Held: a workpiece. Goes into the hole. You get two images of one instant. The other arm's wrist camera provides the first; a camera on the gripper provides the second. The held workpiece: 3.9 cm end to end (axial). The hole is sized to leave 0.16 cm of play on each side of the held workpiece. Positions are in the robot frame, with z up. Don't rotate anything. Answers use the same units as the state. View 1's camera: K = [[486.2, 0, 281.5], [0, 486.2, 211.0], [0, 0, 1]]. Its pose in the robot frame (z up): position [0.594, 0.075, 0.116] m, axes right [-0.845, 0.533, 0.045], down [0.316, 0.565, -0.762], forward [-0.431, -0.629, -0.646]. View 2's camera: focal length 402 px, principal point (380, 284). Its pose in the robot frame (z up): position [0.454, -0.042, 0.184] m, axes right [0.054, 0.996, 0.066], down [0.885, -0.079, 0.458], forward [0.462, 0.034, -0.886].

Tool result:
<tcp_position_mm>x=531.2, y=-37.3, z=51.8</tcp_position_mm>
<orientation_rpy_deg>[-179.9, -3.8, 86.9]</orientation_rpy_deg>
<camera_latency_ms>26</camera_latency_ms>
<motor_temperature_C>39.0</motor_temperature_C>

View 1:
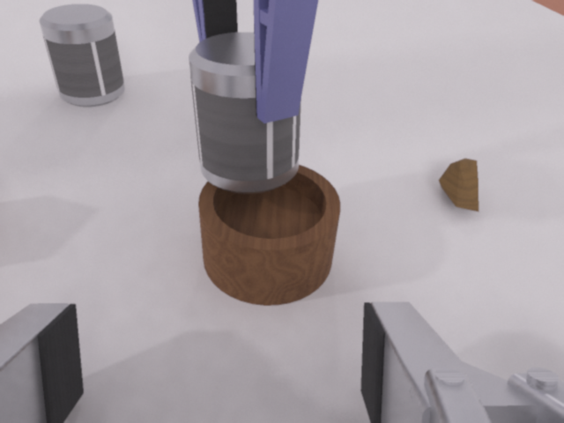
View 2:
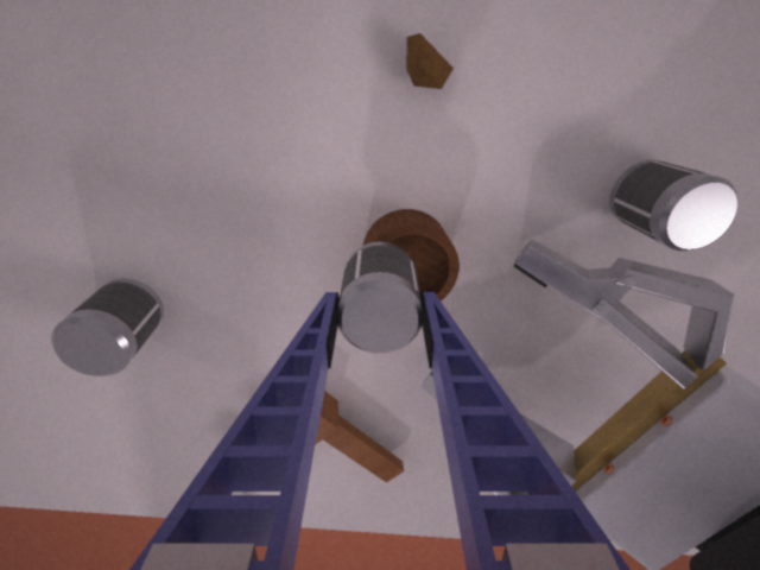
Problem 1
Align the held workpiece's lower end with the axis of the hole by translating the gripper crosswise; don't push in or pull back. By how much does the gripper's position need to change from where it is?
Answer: x=1.1, y=14.3, z=0.0
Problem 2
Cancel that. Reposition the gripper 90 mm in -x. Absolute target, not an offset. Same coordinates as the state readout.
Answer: x=441.2, y=-37.3, z=51.8
